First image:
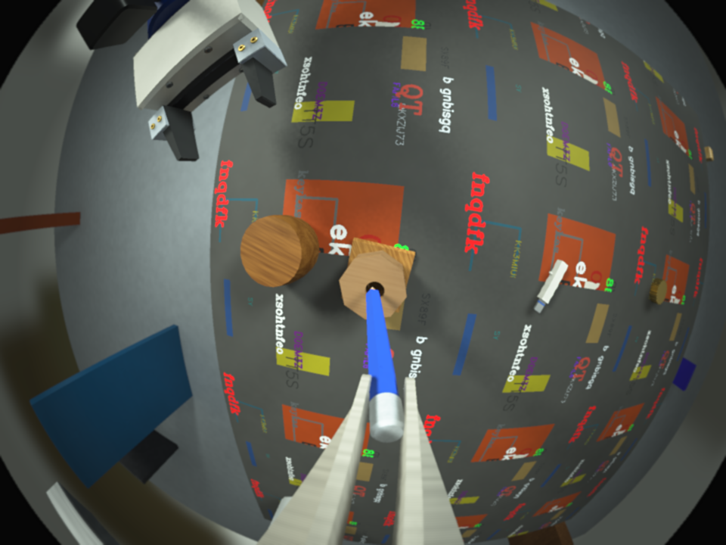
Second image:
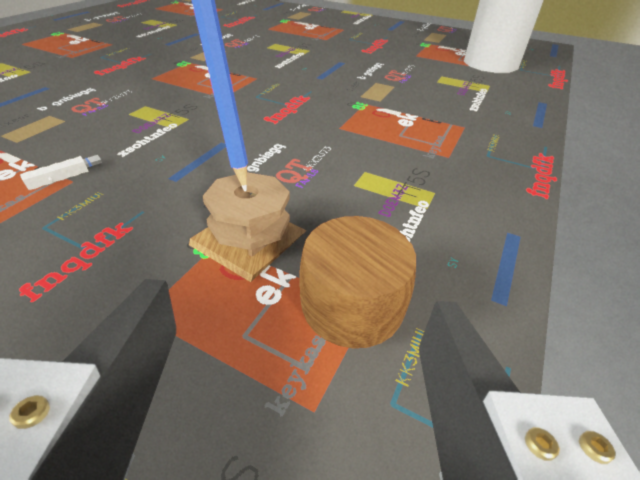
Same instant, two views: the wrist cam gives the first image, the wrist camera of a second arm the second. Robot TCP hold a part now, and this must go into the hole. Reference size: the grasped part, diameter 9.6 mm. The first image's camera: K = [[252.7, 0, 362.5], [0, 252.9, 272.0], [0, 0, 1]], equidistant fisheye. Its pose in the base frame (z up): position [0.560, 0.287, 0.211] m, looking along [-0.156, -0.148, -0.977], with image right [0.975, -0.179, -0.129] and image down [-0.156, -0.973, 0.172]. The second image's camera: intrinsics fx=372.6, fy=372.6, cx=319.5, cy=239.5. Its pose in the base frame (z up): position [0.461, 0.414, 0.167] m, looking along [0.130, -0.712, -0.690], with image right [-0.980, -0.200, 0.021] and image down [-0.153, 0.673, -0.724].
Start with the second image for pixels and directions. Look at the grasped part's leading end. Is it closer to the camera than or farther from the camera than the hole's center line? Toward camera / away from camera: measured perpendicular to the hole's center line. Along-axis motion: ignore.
Closer
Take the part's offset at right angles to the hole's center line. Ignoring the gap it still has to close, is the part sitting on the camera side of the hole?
Yes
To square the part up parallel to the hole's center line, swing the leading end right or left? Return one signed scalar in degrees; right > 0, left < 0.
-7
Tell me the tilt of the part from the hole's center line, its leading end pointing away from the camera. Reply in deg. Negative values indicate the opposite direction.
-4
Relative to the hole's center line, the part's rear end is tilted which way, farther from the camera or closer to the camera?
Farther
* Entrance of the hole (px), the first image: (374, 291)
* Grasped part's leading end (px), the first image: (372, 288)
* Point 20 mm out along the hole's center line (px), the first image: (371, 300)
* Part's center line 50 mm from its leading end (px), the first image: (375, 316)
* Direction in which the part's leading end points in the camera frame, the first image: [0.00, -0.24, 0.97]
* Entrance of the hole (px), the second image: (246, 191)
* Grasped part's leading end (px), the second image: (245, 190)
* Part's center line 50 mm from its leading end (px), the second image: (226, 104)
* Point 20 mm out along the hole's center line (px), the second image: (244, 161)
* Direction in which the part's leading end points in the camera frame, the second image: [0.07, 0.79, 0.60]
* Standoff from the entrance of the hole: 3 mm
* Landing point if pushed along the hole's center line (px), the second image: (245, 195)
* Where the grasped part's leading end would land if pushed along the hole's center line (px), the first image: (372, 286)
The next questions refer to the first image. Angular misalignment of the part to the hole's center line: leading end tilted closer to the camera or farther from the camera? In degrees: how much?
Farther, 3°
